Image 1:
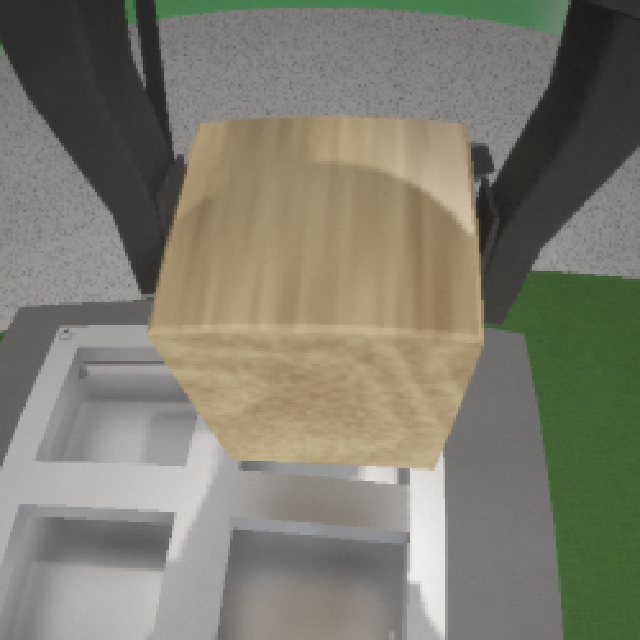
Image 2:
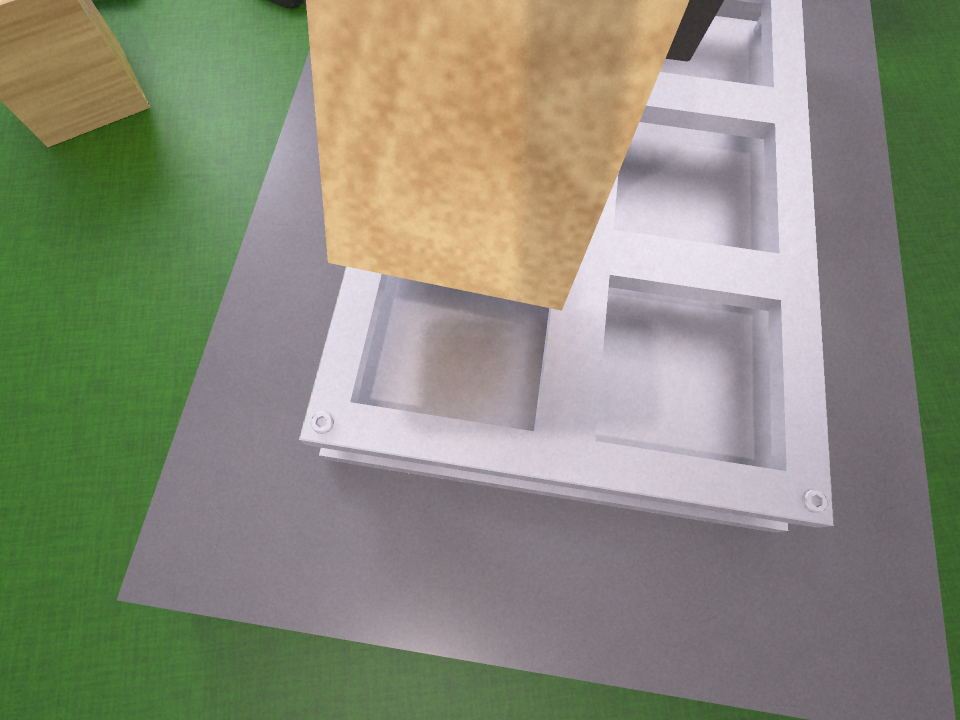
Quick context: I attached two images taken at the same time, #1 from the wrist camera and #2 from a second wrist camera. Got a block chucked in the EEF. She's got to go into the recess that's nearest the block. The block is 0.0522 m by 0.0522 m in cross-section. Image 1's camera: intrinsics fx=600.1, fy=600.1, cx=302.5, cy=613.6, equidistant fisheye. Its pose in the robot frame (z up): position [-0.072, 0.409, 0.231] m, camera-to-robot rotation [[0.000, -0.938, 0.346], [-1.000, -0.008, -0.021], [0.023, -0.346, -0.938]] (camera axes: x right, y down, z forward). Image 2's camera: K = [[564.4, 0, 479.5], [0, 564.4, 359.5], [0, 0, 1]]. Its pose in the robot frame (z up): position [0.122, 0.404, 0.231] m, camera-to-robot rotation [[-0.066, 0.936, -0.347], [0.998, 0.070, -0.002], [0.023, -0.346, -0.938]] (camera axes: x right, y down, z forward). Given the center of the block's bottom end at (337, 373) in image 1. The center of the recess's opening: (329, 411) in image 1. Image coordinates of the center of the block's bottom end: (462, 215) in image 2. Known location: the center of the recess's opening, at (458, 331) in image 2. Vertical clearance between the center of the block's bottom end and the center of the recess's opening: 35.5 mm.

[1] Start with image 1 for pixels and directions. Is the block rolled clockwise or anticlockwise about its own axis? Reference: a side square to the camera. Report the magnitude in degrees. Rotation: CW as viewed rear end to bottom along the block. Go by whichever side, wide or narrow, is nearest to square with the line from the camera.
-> Clockwise, 8 degrees
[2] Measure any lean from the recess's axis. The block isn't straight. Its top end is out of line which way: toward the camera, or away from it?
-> toward
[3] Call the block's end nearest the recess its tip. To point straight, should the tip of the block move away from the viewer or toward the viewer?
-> toward
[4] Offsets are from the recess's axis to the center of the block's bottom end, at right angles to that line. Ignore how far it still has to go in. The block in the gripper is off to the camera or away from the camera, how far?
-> To the camera, 16 mm.
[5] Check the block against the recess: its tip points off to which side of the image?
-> Right
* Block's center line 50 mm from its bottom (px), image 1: (327, 262)
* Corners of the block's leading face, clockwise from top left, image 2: (386, 137), (565, 176), (556, 309), (333, 263)
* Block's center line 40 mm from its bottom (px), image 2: (489, 50)
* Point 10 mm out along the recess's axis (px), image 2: (458, 317)
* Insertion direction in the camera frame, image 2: [-0.02, 0.35, 0.94]
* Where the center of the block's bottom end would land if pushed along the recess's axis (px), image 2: (463, 282)
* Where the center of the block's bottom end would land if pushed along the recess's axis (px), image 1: (329, 450)
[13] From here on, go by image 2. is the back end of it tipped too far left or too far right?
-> right
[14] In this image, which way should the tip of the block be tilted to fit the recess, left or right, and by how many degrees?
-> Right, 8 degrees
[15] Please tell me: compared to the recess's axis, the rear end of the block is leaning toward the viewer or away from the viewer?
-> Away
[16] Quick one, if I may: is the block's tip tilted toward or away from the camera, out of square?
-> Toward
